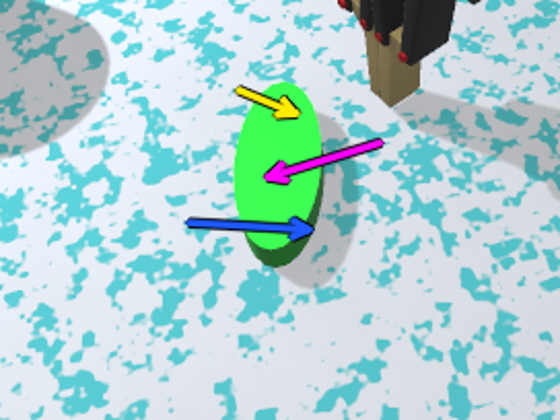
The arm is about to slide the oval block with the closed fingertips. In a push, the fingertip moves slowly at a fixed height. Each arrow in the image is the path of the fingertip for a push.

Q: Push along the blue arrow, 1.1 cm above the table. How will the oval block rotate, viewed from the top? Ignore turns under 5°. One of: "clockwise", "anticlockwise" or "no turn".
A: anticlockwise
